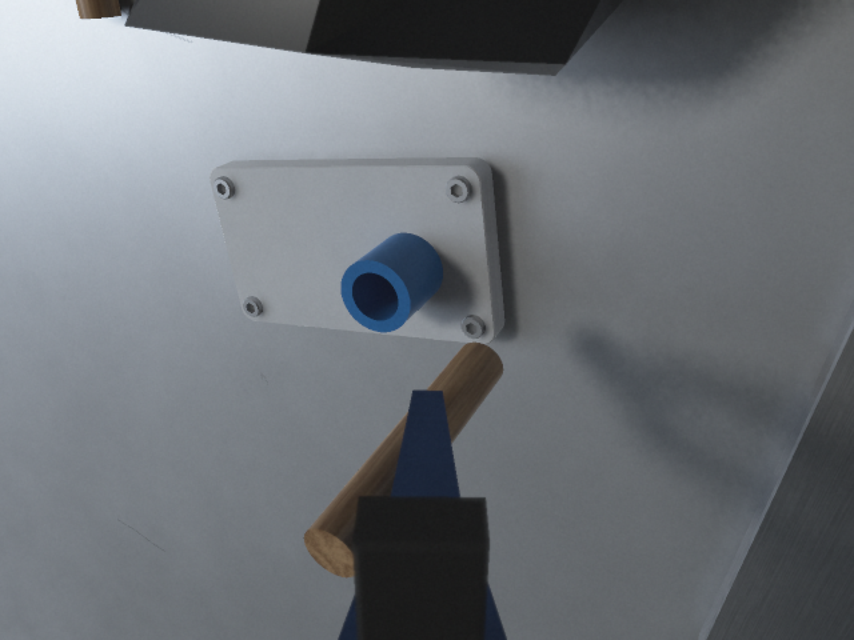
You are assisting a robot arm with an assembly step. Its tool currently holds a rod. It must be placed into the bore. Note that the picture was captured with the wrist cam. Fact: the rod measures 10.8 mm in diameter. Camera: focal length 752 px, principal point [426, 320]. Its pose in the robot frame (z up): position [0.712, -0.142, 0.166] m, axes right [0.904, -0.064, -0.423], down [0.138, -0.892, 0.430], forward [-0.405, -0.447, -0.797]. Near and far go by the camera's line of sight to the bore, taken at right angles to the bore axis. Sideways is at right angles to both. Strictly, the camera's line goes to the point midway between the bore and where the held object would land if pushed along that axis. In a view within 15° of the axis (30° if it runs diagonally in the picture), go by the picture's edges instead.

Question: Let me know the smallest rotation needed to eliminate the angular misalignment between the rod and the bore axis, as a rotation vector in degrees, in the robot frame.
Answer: [-6, 5, 0]
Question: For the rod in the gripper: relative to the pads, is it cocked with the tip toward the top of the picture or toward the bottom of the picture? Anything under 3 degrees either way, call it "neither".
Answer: up
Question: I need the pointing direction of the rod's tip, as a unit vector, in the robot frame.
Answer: [0.08, 0.10, -0.99]
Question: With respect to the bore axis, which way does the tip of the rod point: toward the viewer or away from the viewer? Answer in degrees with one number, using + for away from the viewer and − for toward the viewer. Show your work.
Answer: Tip at [480, 363]
50 mm back along its center line: [355, 522]
If it were straight, that would be at [371, 506]
The difference has a component of 24.7 px away from the viewer
At about 3.86 px/mm, that's 24.7 / 3.86 = 6.4 mm
Its rear end leans asin(6.4 / 50) = 7° that way, so its tip points toward the viewer
Answer: -7
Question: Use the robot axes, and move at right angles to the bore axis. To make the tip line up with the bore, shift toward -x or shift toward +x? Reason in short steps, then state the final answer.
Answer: Move to the right ≈ -27.9 mm, along [0.75, -0.66, 0.00]
Move away from the viewer ≈ 13.1 mm, along [-0.66, -0.75, 0.00]
x: -27.9 × 0.75 + 13.1 × -0.66 = -29.6 mm
Answer: -x
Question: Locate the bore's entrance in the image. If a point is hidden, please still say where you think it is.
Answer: [374, 297]
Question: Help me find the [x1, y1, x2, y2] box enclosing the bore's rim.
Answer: [352, 272, 398, 320]
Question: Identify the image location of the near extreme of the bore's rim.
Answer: [388, 281]
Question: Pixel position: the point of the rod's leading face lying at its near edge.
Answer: [494, 351]
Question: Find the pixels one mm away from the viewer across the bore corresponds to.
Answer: 3.3
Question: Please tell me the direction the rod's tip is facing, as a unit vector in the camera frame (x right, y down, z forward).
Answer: [0.48, -0.51, 0.71]
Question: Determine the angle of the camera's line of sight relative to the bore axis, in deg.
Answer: 39 degrees
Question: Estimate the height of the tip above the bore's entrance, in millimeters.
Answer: 7.2 mm
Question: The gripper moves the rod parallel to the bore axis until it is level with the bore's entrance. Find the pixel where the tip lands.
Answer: [492, 347]
